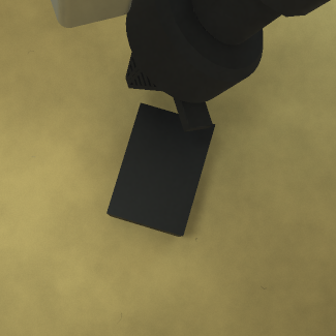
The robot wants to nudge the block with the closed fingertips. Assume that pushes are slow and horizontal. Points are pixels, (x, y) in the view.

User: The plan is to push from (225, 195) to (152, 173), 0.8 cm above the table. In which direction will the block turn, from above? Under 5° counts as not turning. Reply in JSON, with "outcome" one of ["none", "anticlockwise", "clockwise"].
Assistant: {"outcome": "none"}

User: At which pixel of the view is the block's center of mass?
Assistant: (160, 172)

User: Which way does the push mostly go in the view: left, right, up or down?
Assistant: left
